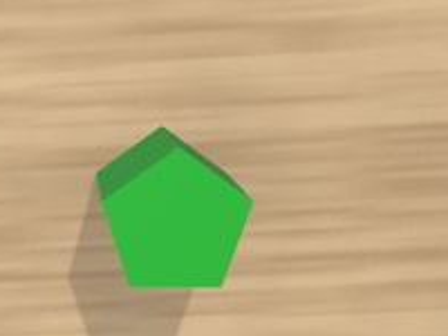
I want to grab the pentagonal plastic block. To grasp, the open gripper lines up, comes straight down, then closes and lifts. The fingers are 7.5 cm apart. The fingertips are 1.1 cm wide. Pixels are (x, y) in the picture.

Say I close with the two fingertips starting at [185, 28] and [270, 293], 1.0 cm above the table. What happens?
A finger catches its edge, and pushes it aside.
